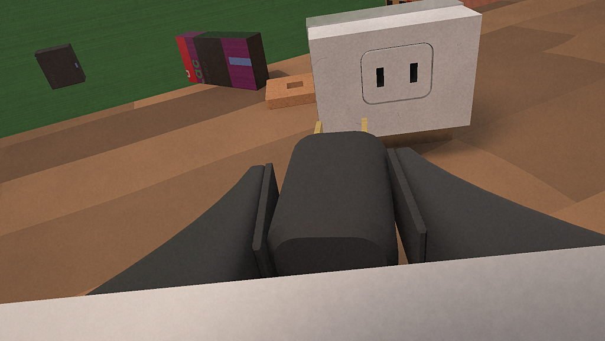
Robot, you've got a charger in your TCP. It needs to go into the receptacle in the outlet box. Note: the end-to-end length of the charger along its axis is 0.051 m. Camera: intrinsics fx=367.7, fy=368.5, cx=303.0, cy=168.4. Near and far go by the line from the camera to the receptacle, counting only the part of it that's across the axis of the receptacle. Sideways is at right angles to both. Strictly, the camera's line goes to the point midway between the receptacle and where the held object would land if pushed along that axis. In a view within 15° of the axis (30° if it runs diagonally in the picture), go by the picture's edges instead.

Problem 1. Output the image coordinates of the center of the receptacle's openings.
(396, 75)

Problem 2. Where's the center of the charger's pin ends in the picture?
(342, 128)

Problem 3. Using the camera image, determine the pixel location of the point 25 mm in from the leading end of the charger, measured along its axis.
(337, 178)

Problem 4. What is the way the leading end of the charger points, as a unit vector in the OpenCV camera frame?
[0.13, -0.55, 0.82]

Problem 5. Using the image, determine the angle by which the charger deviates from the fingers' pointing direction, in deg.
7

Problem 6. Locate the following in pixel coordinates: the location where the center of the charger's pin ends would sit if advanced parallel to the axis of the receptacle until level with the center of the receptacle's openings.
(332, 78)

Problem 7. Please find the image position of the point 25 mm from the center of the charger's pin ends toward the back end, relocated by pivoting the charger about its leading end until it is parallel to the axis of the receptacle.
(352, 177)

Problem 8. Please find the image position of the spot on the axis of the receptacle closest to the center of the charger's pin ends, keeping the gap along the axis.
(428, 124)

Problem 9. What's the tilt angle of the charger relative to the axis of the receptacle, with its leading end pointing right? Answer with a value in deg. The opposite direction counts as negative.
+7

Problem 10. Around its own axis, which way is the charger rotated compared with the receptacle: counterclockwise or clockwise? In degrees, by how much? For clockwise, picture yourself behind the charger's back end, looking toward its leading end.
0°

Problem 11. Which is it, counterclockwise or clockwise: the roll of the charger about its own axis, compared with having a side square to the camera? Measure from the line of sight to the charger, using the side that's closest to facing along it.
counterclockwise
